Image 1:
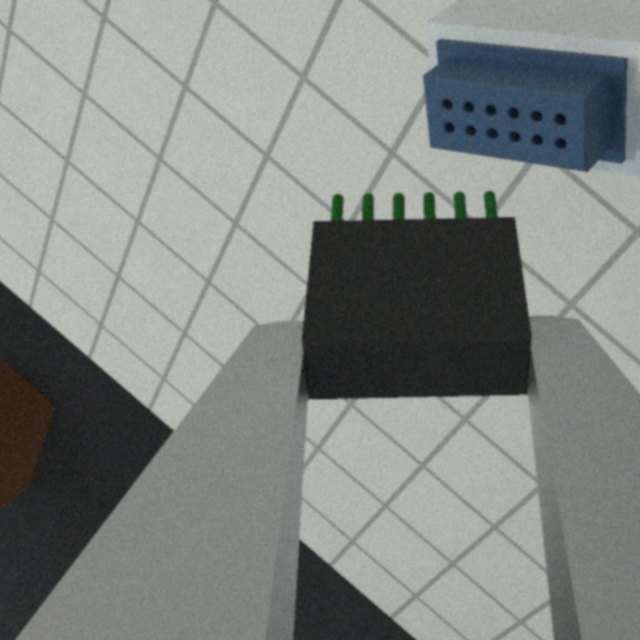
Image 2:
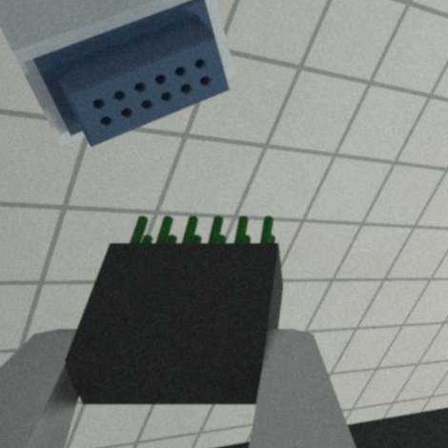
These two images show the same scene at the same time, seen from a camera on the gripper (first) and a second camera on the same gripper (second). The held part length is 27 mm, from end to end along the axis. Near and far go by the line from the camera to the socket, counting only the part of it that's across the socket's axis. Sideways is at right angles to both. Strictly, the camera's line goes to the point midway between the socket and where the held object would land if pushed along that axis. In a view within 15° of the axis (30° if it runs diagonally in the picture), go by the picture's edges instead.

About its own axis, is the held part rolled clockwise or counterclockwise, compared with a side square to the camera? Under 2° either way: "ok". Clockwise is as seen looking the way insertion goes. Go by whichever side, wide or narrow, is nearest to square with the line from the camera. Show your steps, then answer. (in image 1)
Across its leading end, its midline runs from (339, 211) to (489, 208)
Square to the camera, that would run from (339, 211) to (489, 208)
So it's rolled about 0°
Answer: ok

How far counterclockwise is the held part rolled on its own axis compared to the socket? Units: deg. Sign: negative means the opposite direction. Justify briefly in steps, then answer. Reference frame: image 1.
Across its leading end, its midline runs from (339, 211) to (489, 208)
Matched to the socket, that would run from (340, 218) to (488, 201)
So it's rolled about 7° clockwise
Answer: -7

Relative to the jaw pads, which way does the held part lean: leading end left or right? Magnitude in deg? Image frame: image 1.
0°

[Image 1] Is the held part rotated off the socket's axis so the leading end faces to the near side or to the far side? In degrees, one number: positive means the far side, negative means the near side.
18

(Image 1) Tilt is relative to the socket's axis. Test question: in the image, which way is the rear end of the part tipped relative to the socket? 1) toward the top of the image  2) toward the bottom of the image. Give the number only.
2

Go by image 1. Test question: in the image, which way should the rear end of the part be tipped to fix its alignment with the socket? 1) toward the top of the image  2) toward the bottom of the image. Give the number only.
1

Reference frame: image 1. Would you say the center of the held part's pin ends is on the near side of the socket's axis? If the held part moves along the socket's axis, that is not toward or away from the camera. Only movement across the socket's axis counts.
yes

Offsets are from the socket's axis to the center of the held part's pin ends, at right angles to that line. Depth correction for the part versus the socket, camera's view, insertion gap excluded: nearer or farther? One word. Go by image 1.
farther
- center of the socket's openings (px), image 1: (502, 124)
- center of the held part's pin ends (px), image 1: (414, 209)
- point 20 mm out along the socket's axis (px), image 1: (432, 186)
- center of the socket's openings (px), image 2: (153, 92)
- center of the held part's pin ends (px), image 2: (207, 228)
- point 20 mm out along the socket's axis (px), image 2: (199, 160)
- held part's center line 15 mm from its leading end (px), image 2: (188, 306)
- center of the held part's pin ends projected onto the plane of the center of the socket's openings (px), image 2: (136, 115)
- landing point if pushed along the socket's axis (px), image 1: (527, 108)
